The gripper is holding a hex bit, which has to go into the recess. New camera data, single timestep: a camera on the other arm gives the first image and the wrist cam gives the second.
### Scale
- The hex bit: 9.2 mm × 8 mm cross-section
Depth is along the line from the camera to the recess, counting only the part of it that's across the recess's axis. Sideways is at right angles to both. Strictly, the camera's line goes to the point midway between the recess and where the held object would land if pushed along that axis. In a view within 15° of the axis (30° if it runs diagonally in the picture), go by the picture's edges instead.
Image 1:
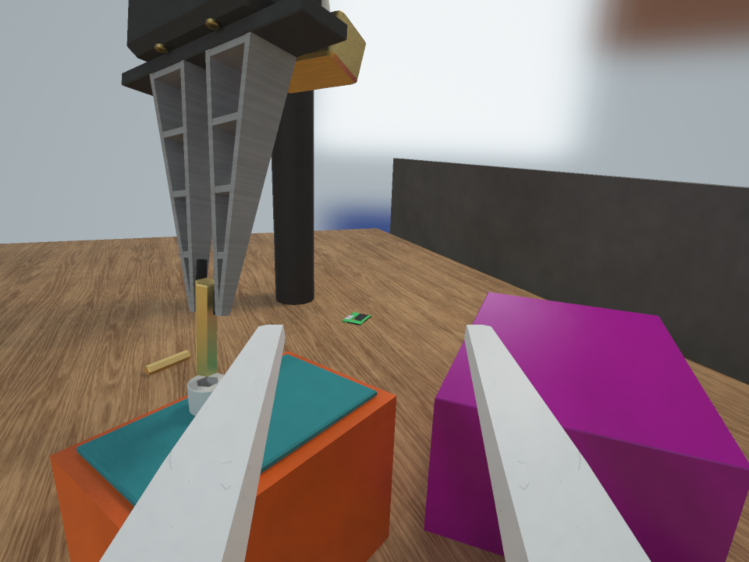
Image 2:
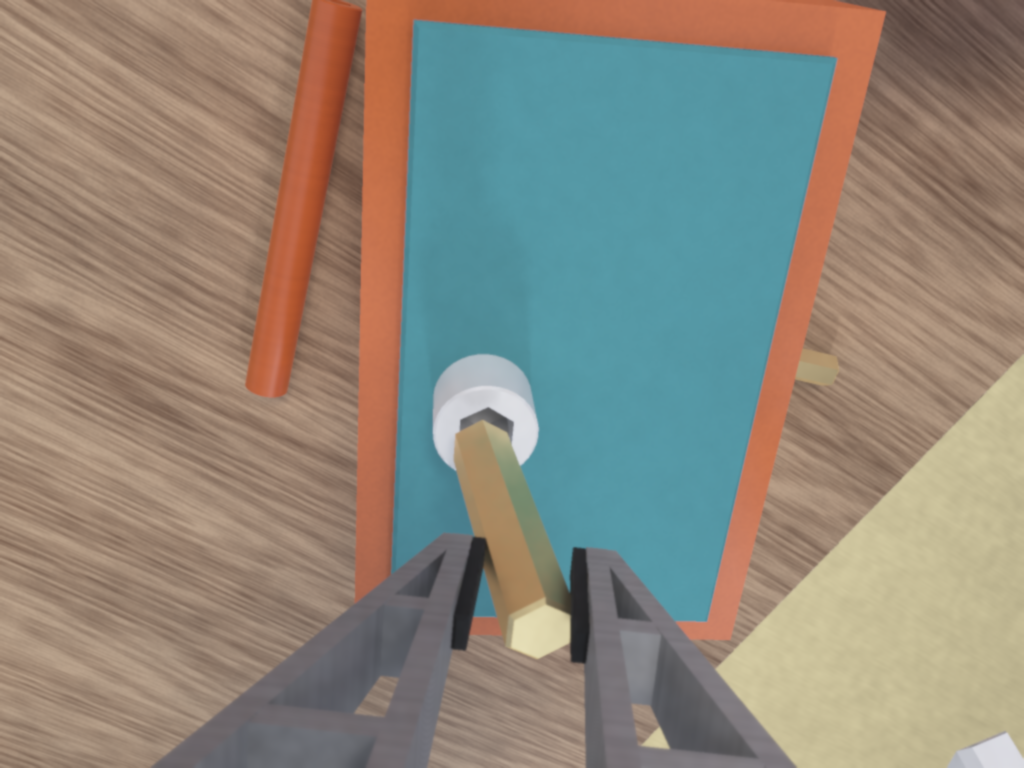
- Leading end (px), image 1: (206, 371)
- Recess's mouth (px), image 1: (207, 381)
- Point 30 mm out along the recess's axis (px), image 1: (202, 316)
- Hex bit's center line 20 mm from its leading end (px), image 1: (206, 330)
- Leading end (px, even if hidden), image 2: (479, 444)
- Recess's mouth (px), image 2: (486, 434)
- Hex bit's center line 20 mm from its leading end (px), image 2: (504, 520)
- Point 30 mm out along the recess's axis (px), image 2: (497, 549)
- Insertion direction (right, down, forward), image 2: [-0.07, -0.45, 0.89]
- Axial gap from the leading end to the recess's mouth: 4 mm
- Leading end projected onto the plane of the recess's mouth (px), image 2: (478, 431)
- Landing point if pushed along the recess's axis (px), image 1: (207, 380)
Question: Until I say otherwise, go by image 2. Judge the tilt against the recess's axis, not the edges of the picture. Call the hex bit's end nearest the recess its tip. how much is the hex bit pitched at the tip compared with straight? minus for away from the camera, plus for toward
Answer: +2°
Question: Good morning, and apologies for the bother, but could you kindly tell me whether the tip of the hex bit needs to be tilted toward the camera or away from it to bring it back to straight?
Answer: Away
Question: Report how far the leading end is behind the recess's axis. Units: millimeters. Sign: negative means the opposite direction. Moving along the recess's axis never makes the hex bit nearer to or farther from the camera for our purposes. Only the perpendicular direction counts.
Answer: -1
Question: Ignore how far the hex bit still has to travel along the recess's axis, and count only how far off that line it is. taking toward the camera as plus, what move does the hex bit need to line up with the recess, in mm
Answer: -1 mm
